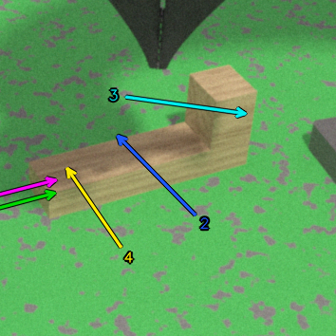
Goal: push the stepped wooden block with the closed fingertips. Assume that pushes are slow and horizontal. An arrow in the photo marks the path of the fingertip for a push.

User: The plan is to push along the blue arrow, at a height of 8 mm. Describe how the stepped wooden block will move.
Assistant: It slides, and turns clockwise by about 50° (seen from above).
